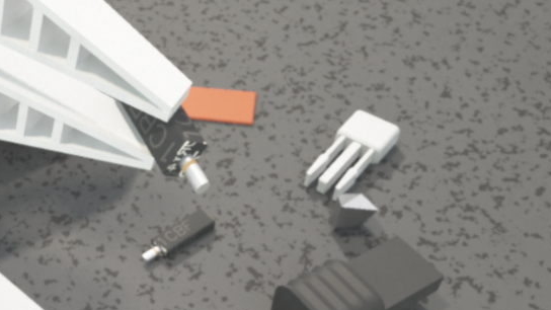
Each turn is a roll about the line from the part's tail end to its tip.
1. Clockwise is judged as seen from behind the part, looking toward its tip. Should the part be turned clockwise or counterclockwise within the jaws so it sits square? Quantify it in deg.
clockwise, 20°

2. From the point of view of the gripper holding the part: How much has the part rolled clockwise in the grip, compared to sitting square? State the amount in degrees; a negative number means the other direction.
-20
